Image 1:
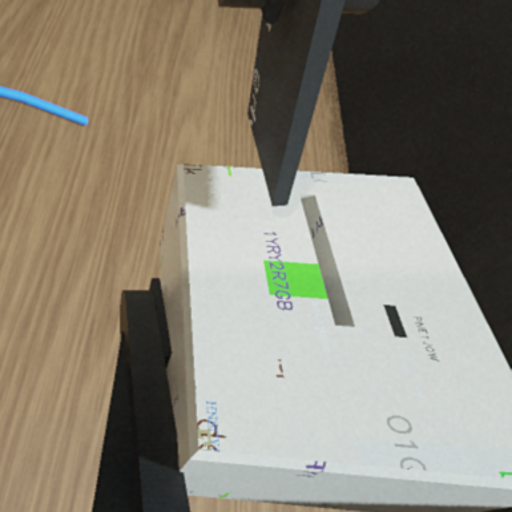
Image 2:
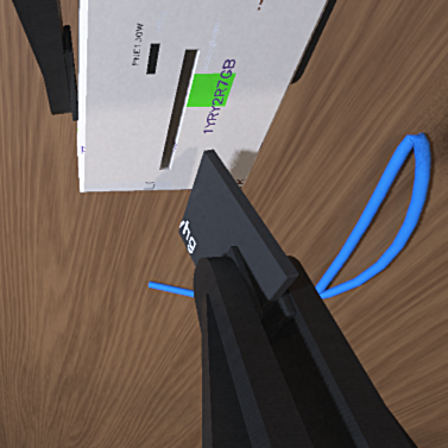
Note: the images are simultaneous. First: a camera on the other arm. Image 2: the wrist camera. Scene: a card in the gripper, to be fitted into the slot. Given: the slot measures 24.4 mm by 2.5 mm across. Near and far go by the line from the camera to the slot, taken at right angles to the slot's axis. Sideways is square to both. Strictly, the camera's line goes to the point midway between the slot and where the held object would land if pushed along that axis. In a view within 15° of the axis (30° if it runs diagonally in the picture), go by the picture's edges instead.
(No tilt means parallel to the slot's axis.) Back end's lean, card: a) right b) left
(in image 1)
b

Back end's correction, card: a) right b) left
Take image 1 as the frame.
a

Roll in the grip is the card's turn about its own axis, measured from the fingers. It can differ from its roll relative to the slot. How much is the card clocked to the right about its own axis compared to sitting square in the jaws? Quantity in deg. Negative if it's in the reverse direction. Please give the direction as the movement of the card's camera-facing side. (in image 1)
1

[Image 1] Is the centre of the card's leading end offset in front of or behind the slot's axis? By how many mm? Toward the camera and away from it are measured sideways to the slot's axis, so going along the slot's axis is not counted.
11.7 mm behind

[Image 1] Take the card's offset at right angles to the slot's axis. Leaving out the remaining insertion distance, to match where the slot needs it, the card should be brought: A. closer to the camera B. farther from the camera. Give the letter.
A

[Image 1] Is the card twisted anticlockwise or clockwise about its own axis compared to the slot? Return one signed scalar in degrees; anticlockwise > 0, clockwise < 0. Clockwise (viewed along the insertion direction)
1
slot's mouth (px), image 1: [324, 252]
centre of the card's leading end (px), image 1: [265, 155]
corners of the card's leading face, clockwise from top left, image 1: [247, 114], [259, 113], [287, 206], [271, 207]
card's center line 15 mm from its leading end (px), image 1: [285, 52]
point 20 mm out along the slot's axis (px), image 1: [421, 118]
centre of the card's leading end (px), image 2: [193, 194]
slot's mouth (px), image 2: [176, 117]
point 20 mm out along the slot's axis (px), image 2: [200, 184]
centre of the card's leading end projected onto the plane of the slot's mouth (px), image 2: [190, 185]
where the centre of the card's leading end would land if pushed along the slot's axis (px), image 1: [258, 172]

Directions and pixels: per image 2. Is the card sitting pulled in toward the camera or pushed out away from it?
Pushed out away from the camera, 18.1 mm.
